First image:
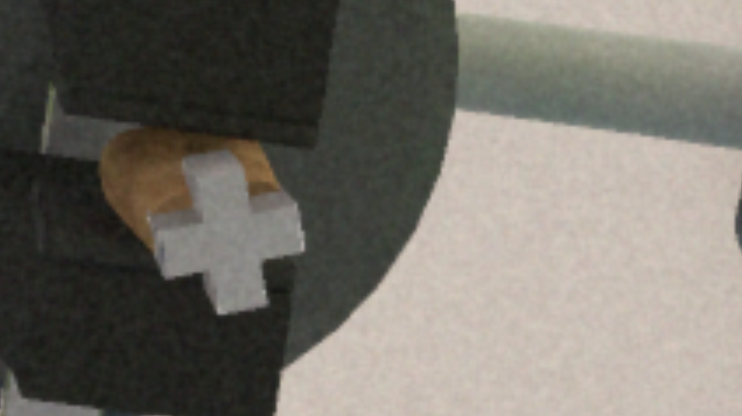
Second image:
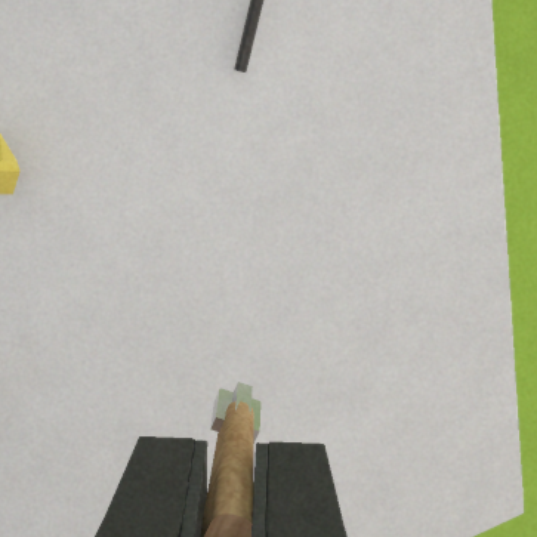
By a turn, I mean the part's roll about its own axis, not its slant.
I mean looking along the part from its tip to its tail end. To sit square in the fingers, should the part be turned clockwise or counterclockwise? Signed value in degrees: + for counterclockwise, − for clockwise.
-19
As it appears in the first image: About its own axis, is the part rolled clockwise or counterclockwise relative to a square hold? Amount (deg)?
19° counterclockwise
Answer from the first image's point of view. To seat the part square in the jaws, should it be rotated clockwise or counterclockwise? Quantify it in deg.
19° clockwise
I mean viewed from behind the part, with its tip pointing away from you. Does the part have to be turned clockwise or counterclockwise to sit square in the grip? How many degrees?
19° counterclockwise
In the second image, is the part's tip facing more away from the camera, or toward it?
Away
